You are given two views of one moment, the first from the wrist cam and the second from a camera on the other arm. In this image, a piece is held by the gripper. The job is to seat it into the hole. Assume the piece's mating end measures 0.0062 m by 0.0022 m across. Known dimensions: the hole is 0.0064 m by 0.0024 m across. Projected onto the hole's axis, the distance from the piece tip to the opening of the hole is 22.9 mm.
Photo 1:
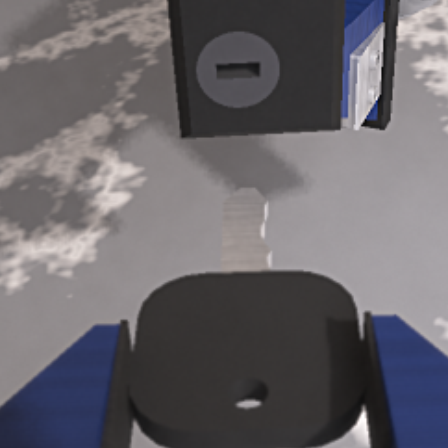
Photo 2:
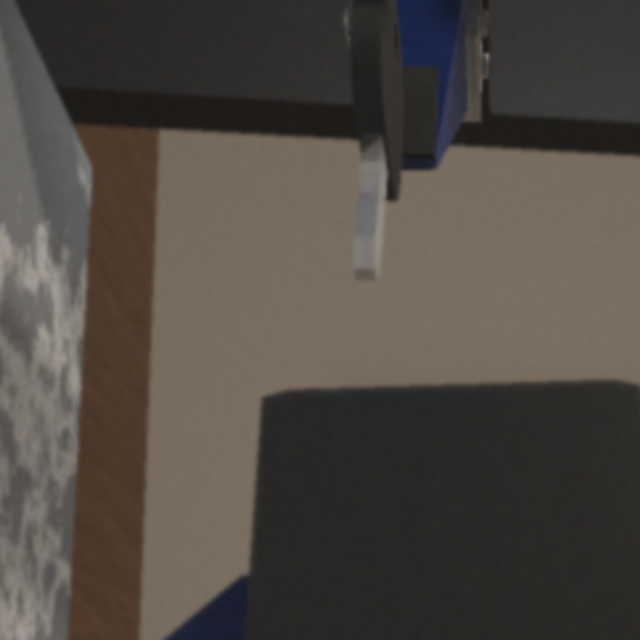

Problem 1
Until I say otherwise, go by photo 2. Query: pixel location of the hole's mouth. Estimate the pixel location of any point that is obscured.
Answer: (422, 462)
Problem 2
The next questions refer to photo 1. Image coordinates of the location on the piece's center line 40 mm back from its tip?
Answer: (248, 425)
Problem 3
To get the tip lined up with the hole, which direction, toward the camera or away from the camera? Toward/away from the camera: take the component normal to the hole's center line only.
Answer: toward
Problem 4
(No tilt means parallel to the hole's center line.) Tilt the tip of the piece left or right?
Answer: Left
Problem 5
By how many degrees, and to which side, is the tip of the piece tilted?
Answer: 3° to the right
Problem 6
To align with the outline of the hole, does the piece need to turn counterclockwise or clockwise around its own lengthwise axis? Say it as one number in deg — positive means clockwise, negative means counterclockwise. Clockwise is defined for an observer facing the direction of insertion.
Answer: 0
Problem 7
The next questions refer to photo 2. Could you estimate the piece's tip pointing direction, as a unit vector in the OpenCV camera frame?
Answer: [0.01, 0.88, -0.47]
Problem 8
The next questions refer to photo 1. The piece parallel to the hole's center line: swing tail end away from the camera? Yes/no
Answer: yes
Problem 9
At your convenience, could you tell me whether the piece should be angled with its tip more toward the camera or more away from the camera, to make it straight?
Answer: Toward
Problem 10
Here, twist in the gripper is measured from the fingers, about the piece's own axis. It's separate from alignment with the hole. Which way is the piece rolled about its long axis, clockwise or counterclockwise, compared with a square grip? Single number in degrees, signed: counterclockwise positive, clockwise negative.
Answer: 0
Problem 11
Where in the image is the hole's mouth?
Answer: (238, 70)
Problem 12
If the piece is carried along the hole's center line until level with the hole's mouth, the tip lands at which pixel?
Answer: (240, 106)
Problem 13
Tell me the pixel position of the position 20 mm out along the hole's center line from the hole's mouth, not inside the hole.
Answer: (244, 144)
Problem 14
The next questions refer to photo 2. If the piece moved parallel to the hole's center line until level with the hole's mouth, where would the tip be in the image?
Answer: (361, 464)
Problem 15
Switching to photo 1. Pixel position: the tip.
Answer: (247, 195)
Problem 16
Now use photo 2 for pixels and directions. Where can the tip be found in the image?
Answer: (365, 274)
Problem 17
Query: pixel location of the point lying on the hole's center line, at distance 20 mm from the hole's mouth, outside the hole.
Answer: (421, 295)
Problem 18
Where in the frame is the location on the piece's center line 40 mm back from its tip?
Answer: (384, 25)
